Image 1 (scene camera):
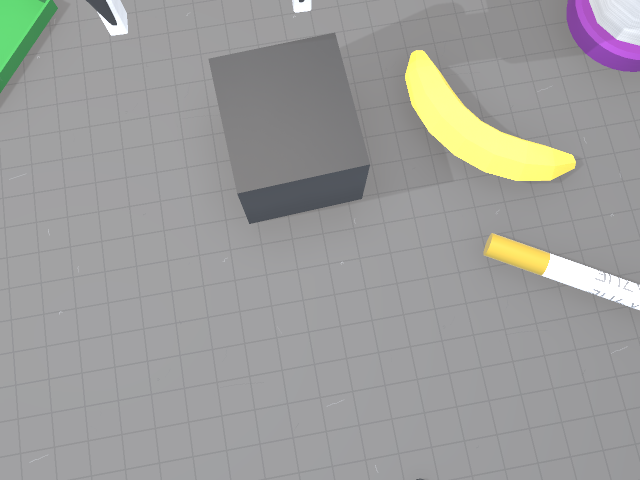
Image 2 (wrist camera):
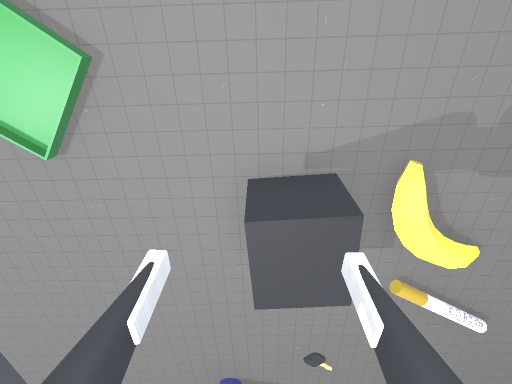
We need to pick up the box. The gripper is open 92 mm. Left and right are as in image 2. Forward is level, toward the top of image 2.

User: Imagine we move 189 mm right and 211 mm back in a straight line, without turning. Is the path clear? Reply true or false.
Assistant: true
